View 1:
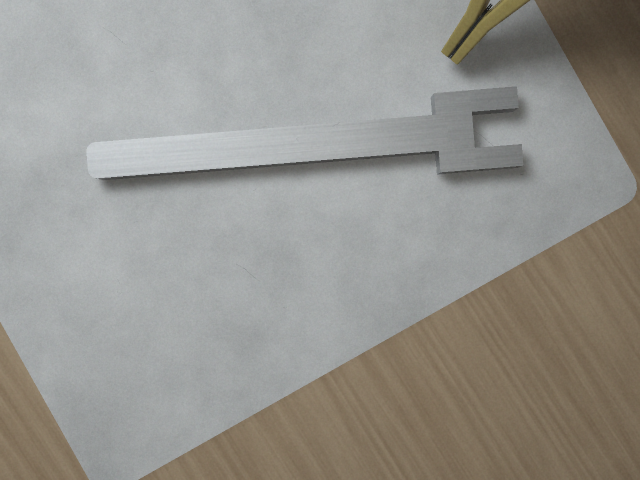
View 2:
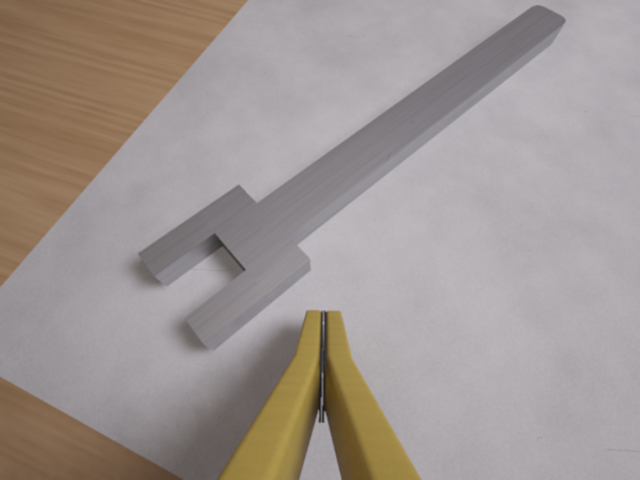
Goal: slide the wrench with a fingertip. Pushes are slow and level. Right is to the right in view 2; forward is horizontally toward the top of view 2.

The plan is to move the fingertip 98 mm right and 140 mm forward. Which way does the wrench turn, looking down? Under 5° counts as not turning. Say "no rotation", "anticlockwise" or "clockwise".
no rotation
